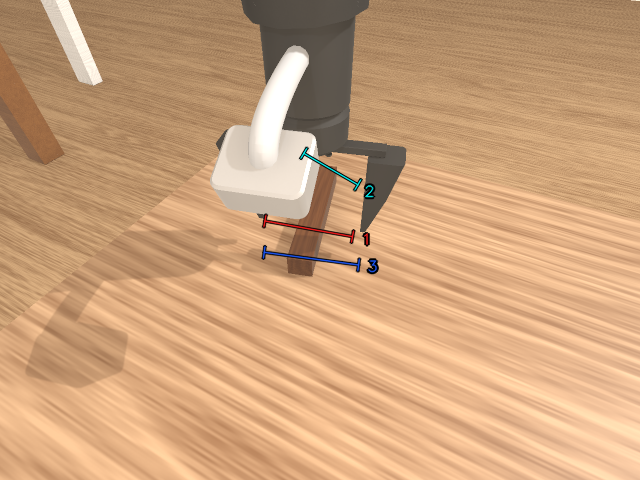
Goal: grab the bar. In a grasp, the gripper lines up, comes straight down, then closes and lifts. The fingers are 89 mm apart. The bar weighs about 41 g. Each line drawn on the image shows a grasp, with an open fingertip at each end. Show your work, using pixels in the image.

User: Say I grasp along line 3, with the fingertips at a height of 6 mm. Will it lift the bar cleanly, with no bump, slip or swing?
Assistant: Open fingertips: (264, 252) and (358, 264)
Way in: clear.
The fingers overlap it by 15 mm from their tips.
Width at the pads: 22 mm
Once gripped, the pads press on it head-on.
Weight: about 41 g
Center of mass: (315, 214), 56 mm horizontally from the middle of where it's gripped
The pads can hold that.
Answer: Yes.
